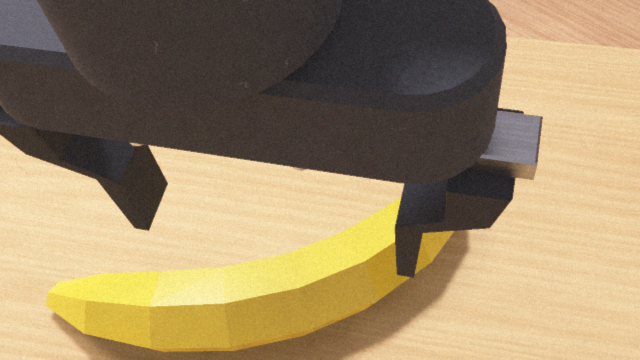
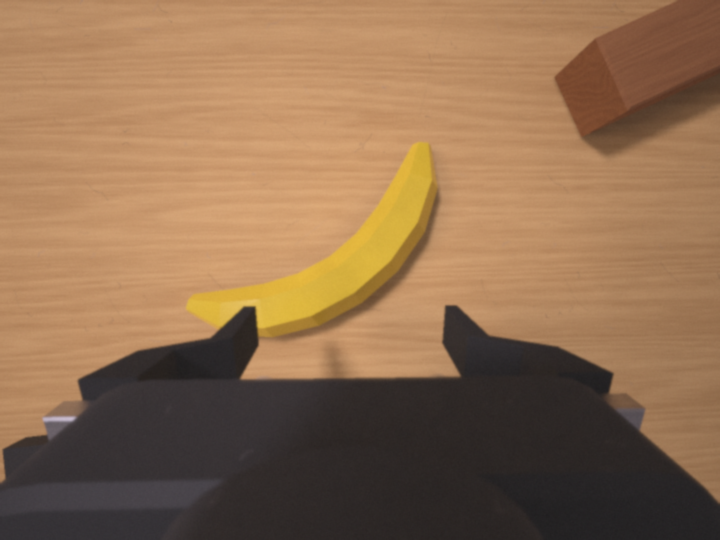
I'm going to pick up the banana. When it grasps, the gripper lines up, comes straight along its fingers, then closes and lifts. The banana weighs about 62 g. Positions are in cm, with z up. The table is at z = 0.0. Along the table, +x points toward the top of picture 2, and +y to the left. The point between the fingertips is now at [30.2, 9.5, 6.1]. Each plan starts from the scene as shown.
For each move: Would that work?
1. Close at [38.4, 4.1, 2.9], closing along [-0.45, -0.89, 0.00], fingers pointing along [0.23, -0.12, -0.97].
No
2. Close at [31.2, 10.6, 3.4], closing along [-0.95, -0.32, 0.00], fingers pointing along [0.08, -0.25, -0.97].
No
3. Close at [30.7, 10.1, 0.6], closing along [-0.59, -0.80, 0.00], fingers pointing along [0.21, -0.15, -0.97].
Yes
